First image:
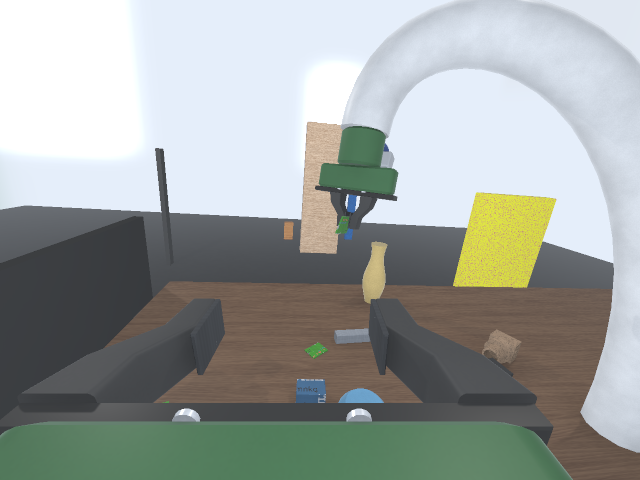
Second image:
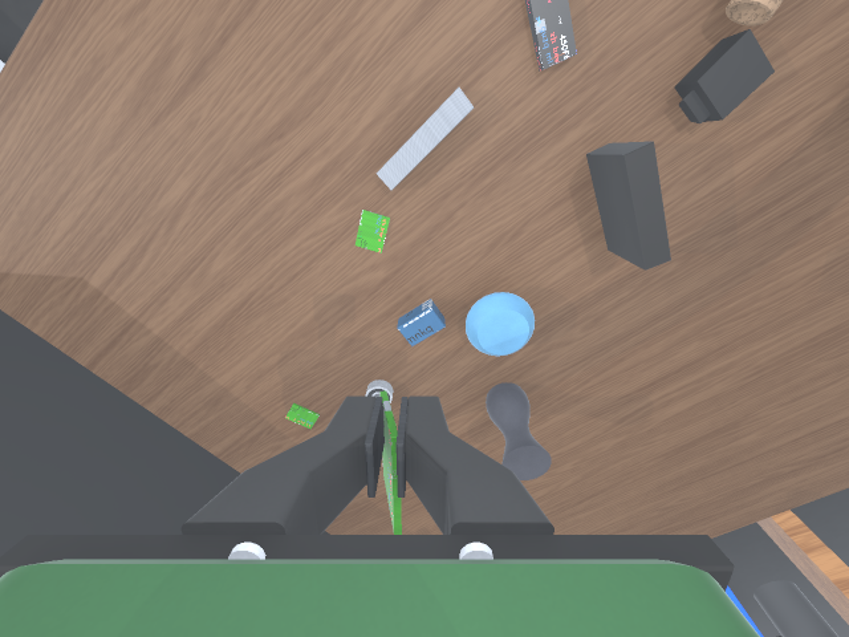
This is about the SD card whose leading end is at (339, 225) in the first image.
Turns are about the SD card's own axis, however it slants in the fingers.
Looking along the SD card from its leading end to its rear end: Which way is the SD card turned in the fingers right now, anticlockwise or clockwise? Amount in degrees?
14 degrees clockwise
